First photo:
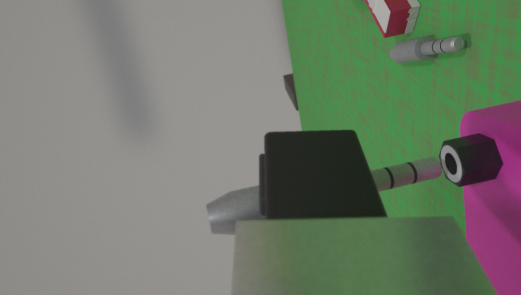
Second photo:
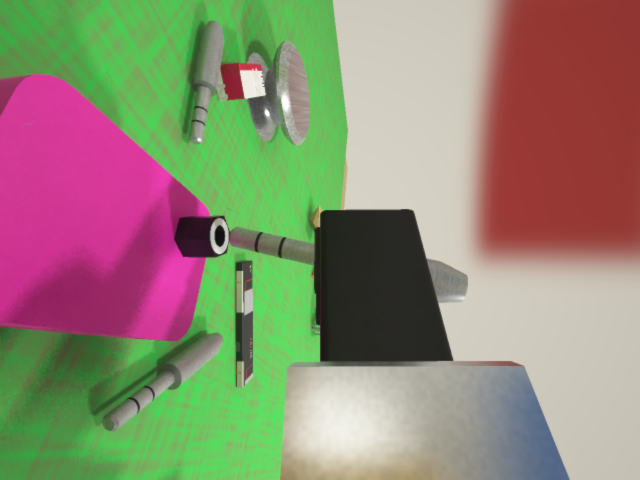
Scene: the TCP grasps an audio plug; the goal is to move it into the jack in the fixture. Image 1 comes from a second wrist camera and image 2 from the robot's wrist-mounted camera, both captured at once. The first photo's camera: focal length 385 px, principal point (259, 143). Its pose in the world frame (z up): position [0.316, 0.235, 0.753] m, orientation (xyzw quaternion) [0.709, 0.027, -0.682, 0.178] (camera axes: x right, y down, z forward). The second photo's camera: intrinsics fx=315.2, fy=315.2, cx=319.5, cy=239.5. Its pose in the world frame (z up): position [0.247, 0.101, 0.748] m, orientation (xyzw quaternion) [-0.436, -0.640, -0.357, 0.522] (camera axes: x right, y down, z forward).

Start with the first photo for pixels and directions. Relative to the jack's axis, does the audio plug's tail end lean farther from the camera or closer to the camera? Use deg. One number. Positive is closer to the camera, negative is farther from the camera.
12
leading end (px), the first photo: (437, 166)
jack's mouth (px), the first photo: (450, 163)
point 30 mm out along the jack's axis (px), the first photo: (352, 185)
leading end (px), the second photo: (232, 236)
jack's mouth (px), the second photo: (219, 236)
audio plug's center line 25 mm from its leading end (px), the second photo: (309, 253)
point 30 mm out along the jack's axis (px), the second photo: (313, 235)
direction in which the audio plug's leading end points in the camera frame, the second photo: [-0.96, -0.21, 0.19]
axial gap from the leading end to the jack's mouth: 4.2 mm
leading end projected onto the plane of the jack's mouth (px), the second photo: (219, 236)
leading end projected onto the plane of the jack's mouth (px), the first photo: (450, 163)
